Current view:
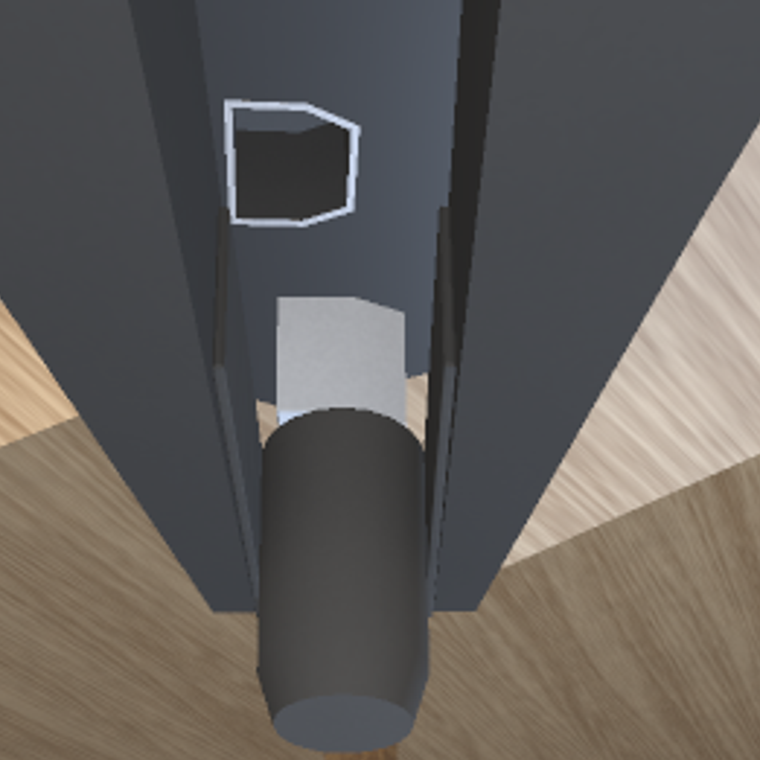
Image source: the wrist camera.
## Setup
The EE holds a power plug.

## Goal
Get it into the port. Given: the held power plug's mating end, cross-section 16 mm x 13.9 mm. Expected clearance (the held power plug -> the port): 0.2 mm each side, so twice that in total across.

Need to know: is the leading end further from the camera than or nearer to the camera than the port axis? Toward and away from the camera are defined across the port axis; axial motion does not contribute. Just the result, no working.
Nearer
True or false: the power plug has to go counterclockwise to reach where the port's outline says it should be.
False.
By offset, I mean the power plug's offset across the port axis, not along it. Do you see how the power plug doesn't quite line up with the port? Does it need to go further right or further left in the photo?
It needs to go further left.
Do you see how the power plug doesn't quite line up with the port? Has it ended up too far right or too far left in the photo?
It's ended up too far right.
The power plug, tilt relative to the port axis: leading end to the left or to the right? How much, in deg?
Right, 2°
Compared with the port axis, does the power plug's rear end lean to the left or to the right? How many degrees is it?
Left, 2°
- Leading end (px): [343, 346]
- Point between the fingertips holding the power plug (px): [344, 555]
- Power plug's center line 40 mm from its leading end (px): [343, 659]
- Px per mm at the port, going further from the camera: 6.7
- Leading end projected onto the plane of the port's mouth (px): [335, 141]
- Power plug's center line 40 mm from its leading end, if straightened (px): [355, 659]
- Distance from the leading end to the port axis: 6.6 mm
